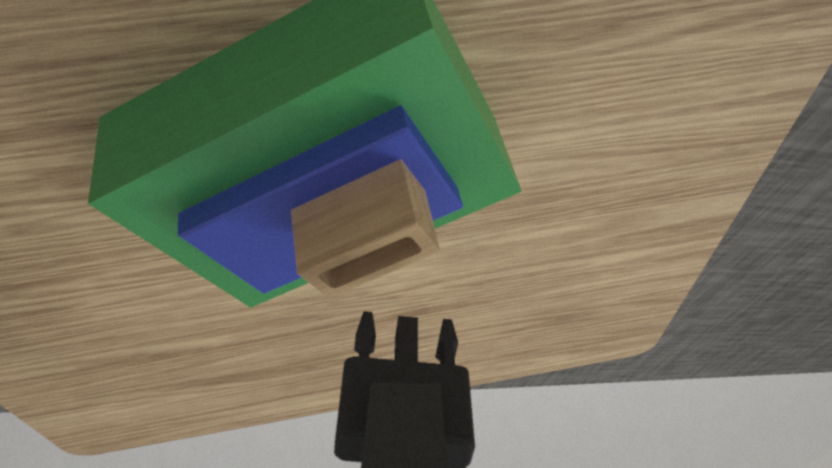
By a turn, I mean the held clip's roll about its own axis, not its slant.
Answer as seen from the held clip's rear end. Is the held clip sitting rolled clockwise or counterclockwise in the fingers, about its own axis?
Clockwise
